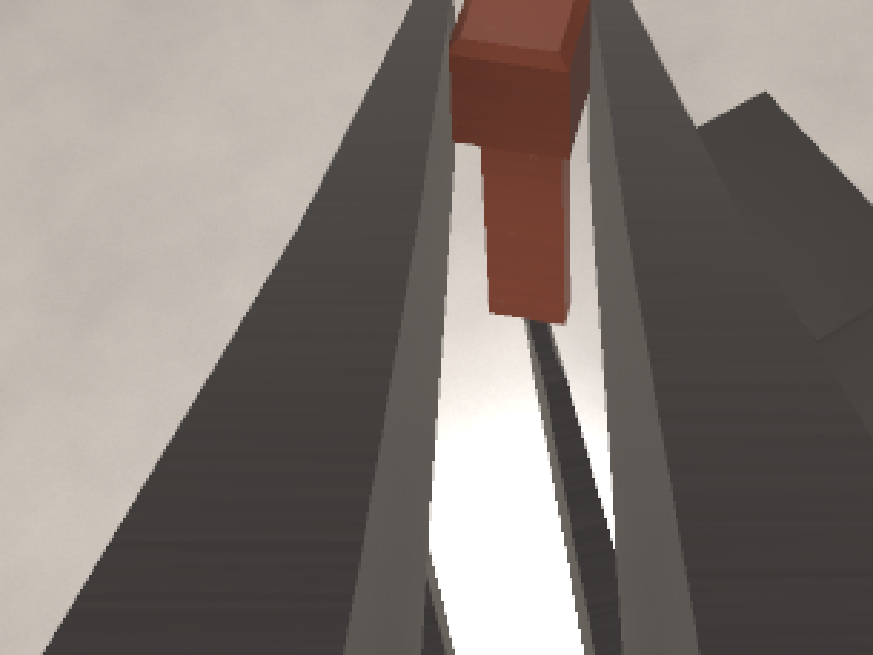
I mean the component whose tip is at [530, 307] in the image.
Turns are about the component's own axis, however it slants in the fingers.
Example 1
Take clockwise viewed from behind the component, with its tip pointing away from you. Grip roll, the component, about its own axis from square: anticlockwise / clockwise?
clockwise
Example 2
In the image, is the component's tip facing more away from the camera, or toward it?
away
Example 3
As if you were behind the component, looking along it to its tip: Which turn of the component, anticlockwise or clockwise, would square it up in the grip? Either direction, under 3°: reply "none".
anticlockwise
